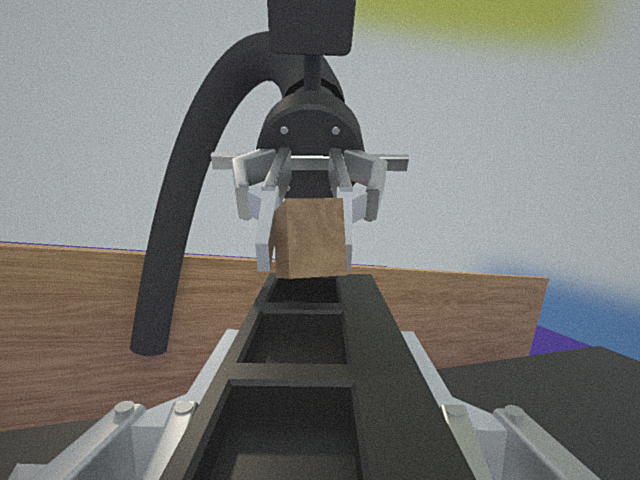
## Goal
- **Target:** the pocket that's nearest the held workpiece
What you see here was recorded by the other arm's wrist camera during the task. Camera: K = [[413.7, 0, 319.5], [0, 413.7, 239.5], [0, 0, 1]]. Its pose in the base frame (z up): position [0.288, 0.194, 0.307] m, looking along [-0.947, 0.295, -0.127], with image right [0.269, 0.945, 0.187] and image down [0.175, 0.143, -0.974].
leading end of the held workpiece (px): (308, 276)
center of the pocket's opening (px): (305, 287)
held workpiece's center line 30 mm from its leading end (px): (305, 216)
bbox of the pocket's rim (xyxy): [266, 275, 339, 302]
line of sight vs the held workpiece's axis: 89°
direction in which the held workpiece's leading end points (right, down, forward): [0.05, 1.00, -0.07]
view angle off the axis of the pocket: 75°
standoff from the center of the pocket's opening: 6.0 mm
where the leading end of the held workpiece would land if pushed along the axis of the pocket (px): (308, 288)
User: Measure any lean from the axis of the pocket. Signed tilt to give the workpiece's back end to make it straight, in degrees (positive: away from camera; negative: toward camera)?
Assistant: -13°
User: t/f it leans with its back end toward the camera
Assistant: false
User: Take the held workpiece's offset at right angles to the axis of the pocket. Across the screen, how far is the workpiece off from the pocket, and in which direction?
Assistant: 1.7 mm to the right
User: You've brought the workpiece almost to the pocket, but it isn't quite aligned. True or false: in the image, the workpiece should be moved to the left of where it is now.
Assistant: True
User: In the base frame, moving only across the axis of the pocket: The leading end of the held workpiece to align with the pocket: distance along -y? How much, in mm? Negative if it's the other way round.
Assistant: +1.2
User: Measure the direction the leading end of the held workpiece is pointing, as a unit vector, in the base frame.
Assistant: [0.26, 0.17, -0.95]
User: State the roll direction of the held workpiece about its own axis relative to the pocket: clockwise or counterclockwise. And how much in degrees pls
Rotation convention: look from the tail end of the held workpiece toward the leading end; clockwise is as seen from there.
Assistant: counterclockwise, 15°
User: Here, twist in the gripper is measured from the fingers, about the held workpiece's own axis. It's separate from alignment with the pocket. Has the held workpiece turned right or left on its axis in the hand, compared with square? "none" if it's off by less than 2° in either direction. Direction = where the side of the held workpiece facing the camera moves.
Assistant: right
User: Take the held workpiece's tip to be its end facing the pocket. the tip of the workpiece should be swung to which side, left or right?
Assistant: left
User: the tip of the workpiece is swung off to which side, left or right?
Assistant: right
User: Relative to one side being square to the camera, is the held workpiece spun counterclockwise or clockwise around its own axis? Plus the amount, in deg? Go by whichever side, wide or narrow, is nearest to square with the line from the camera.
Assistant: counterclockwise, 13°
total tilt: 13°
